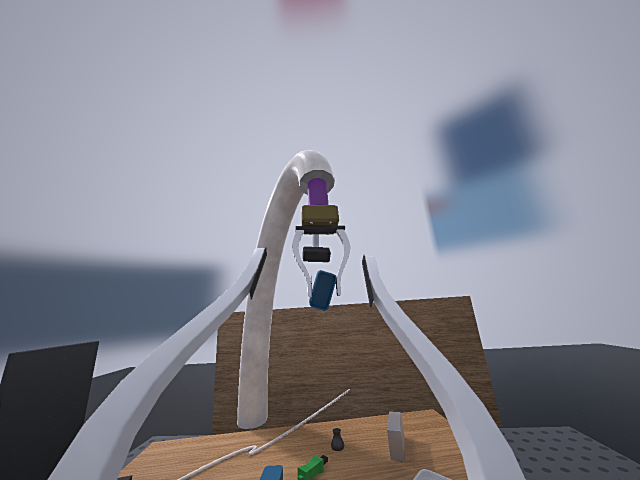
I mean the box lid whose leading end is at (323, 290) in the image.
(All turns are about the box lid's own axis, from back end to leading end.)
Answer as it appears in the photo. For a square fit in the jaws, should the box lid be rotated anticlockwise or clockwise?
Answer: Anticlockwise
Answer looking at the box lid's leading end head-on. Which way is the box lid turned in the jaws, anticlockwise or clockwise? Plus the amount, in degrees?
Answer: 17 degrees clockwise
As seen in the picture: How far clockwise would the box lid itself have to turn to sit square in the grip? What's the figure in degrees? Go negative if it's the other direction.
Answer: -17
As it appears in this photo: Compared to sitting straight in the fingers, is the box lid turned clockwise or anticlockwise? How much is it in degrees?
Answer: 17 degrees clockwise
